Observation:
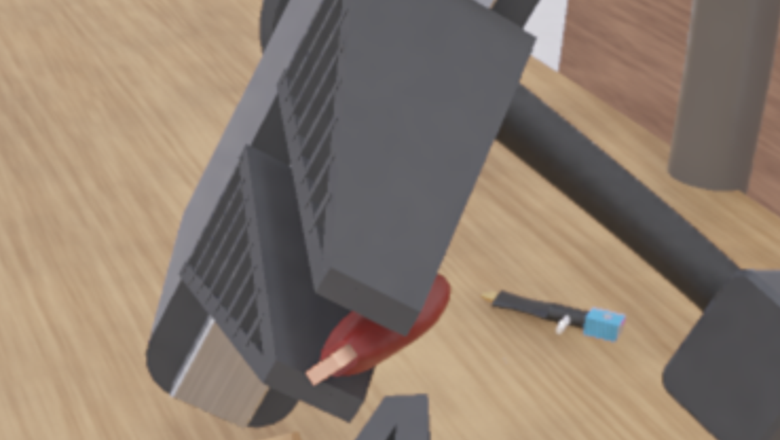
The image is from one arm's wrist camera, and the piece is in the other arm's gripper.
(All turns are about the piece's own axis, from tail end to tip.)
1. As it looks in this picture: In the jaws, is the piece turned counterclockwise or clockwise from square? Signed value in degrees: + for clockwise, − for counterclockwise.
+22

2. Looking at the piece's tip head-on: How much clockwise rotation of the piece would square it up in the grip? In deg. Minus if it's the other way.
-22

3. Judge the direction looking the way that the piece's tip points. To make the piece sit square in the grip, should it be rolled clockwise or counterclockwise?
Clockwise

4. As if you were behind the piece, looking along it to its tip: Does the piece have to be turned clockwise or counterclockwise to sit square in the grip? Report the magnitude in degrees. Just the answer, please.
Clockwise, 22°
